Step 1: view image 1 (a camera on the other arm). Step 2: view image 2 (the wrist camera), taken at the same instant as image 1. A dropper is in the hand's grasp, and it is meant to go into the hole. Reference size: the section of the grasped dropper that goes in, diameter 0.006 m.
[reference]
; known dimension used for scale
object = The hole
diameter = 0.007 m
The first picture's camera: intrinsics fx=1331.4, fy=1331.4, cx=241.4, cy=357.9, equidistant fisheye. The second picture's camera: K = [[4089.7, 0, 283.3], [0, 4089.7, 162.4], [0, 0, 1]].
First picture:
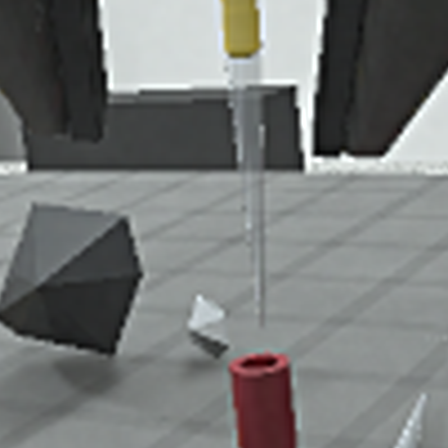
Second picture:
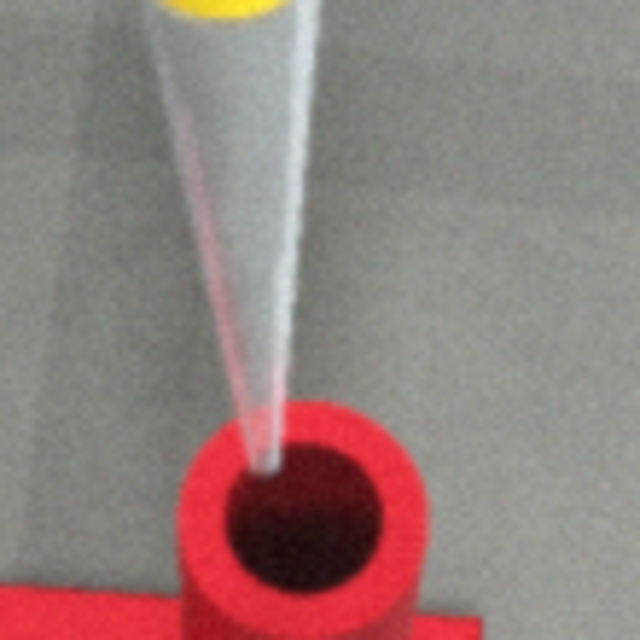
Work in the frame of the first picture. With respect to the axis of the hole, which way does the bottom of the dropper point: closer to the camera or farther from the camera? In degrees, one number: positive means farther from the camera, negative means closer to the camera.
1.2
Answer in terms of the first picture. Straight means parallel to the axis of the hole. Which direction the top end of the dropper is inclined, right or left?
It is inclined to the right.
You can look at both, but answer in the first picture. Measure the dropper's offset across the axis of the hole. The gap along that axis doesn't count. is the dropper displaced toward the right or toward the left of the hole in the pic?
toward the right
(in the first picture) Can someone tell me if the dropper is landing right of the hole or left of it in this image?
It's landing right of it.
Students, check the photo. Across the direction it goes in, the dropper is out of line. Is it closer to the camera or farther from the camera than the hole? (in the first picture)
Closer
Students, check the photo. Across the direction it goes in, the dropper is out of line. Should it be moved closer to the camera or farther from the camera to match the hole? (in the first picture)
Farther
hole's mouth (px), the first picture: (259, 363)
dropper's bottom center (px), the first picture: (264, 328)
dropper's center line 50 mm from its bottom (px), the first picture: (242, 43)
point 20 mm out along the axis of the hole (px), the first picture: (246, 254)
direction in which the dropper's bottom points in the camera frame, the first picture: [0.08, 0.94, 0.35]
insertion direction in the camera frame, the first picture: [0.11, 0.94, 0.32]
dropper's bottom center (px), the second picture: (263, 461)
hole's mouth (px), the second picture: (303, 518)
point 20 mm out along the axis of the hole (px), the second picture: (315, 354)
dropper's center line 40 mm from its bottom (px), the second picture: (234, 52)
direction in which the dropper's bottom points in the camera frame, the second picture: [0.02, 0.40, 0.92]
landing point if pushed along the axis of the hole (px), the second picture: (261, 511)
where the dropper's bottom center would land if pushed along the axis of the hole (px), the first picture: (267, 363)
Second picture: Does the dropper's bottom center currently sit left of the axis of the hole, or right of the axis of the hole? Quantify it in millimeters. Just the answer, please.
left, 1.8 mm
